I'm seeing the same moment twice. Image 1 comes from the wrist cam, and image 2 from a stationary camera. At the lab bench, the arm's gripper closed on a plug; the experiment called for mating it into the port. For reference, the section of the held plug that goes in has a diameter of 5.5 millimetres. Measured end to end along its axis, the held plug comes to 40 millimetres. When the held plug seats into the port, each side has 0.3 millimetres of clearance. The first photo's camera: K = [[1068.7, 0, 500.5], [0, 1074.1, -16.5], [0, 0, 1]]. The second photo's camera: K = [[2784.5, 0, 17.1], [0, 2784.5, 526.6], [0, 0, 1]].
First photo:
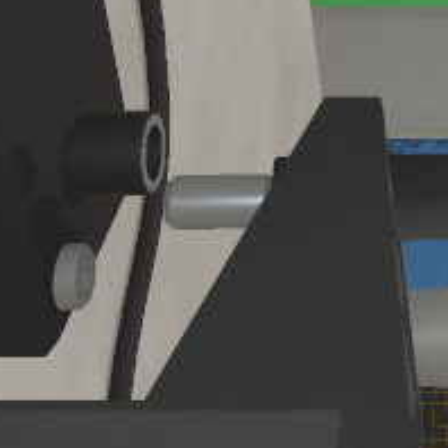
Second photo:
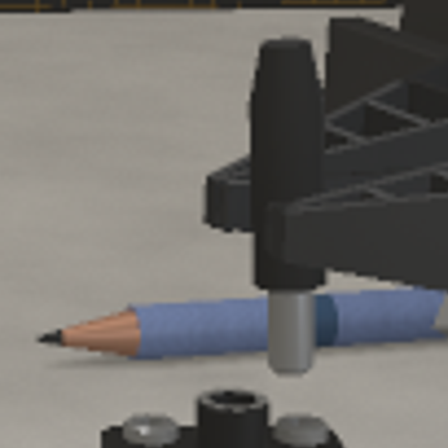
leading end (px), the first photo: (167, 202)
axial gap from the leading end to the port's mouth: 3.1 mm
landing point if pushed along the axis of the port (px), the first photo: (136, 203)
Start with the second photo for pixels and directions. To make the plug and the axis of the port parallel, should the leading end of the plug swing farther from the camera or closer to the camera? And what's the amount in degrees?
1° farther
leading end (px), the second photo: (291, 372)
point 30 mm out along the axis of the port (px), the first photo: (431, 151)
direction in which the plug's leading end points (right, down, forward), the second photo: [0.05, 0.95, 0.32]
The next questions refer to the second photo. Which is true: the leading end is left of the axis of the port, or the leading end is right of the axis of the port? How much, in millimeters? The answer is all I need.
6.8 mm right
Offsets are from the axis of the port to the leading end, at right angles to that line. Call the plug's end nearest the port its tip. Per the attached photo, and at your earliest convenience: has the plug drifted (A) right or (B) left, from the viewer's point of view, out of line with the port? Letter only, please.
A
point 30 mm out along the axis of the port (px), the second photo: (246, 154)
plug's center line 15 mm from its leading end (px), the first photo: (314, 199)
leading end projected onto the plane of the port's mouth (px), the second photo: (289, 396)
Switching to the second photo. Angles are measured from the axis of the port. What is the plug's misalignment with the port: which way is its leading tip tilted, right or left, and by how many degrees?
Right, 4 degrees
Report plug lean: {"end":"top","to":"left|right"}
{"end":"top","to":"left"}
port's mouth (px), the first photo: (153, 152)
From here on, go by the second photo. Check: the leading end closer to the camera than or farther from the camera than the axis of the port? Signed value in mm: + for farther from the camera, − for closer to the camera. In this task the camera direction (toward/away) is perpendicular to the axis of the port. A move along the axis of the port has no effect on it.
2.2
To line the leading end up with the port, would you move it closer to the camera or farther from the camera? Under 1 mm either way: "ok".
closer
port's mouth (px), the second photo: (233, 399)
